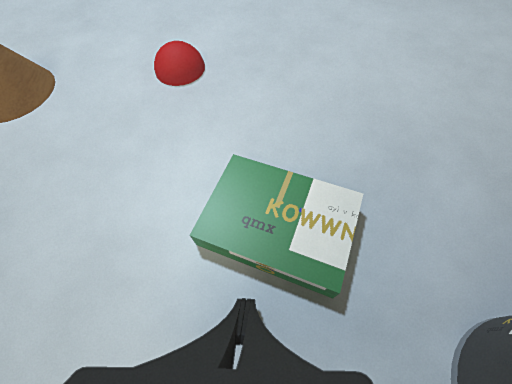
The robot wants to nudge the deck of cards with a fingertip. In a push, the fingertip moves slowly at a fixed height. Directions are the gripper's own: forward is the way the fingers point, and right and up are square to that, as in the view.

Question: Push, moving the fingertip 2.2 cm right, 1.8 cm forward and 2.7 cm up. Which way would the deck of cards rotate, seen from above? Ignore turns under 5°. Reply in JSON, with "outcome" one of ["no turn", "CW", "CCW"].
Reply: {"outcome": "CCW"}
